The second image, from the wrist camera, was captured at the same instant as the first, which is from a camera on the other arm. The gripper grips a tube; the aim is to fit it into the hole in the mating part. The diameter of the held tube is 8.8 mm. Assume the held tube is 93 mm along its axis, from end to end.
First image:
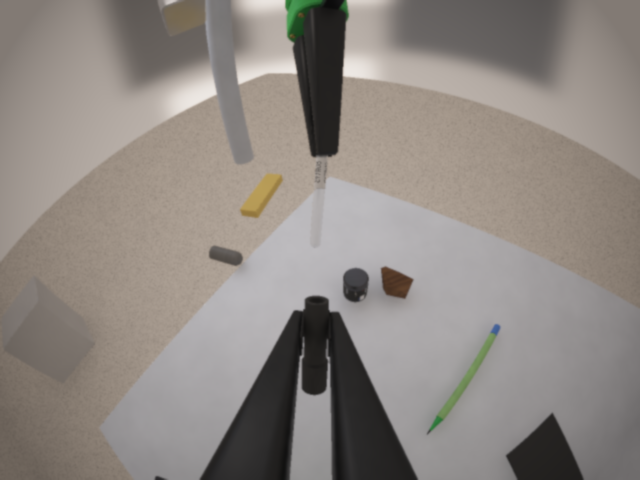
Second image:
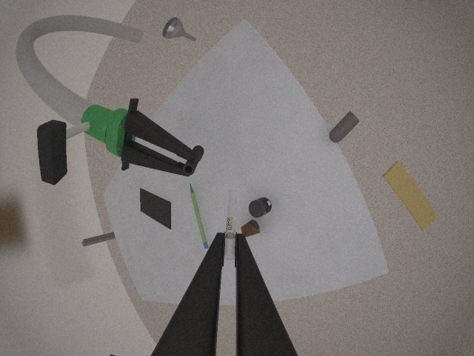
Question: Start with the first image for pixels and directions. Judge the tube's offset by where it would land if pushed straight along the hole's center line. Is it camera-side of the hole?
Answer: No.

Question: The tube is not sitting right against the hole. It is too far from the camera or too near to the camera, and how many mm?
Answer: Too far from the camera, by 56 mm.

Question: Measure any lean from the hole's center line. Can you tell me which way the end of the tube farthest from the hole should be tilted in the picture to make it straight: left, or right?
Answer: Left

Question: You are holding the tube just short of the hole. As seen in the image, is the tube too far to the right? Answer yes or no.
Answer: No
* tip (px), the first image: (314, 247)
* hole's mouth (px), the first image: (316, 299)
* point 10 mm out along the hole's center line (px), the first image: (317, 284)
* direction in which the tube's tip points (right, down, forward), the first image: [-0.08, 0.99, 0.14]
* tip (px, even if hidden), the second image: (232, 190)
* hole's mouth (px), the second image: (188, 169)
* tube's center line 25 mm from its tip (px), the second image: (231, 203)
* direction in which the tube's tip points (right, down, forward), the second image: [0.01, -0.50, 0.86]
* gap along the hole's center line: 21 mm
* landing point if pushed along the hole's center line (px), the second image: (232, 181)
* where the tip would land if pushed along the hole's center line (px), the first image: (314, 273)

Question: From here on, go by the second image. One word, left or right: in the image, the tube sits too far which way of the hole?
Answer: right

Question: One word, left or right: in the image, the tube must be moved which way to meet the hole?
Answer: left
